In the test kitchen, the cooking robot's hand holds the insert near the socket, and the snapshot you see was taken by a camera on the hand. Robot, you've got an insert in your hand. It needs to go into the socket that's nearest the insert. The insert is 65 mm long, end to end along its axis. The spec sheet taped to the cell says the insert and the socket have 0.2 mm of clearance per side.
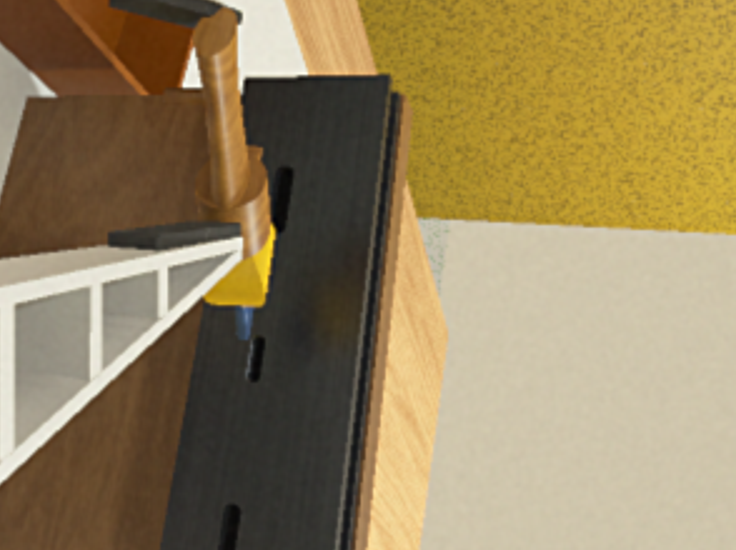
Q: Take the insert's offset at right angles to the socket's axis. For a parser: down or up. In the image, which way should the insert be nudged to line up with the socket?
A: down

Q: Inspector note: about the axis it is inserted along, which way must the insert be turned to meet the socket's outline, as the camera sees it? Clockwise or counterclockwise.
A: clockwise

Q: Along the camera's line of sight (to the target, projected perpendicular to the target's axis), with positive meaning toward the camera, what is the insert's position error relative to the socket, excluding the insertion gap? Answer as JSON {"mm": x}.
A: {"mm": 1}

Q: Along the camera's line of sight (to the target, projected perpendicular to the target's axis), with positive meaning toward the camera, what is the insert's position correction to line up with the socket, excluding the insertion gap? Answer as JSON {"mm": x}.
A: {"mm": -1}

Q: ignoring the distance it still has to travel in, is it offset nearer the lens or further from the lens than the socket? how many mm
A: nearer the lens, 1 mm

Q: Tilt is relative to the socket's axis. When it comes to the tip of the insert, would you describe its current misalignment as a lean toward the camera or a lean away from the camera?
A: Away

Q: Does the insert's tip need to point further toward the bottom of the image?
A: No

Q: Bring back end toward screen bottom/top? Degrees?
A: Toward screen bottom, 35°
